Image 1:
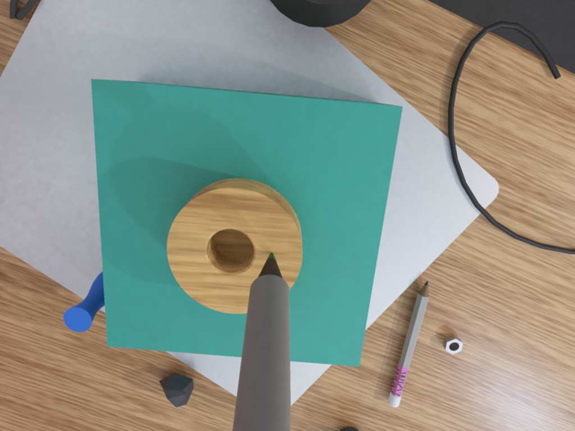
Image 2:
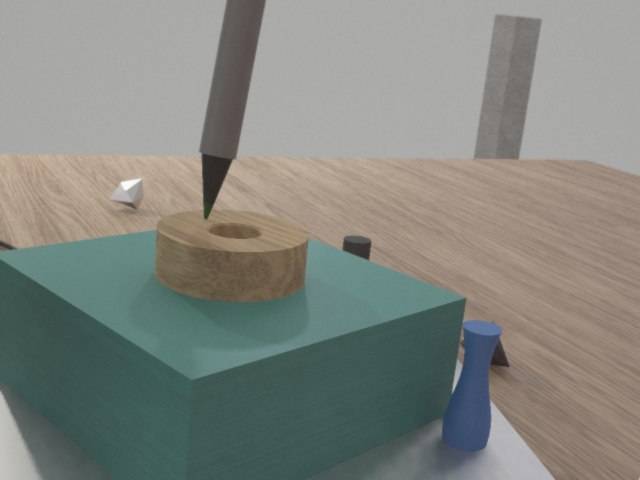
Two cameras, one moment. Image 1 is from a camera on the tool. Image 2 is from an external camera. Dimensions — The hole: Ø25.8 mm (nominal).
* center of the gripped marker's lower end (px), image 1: (271, 254)
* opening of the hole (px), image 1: (230, 252)
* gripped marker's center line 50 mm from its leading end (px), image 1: (268, 316)
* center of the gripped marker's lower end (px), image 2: (205, 218)
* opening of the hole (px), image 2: (235, 230)
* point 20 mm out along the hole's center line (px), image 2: (238, 190)
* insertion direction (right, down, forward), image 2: [-0.10, 0.96, 0.27]
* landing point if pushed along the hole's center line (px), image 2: (205, 219)
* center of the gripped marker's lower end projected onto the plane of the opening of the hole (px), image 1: (271, 253)

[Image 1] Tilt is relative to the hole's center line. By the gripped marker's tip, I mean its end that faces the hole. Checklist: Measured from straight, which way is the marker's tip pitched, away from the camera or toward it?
The tip is pitched 10° toward the camera.

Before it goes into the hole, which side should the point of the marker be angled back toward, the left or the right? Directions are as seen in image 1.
It should be angled back toward the right.

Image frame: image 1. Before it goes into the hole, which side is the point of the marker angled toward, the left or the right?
It's angled toward the left.

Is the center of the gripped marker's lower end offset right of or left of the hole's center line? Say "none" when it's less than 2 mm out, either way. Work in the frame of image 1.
right

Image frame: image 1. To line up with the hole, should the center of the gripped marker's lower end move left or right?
left

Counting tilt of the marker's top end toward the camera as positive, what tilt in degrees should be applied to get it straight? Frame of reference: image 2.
8°

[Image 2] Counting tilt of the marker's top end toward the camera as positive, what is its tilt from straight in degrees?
-8°
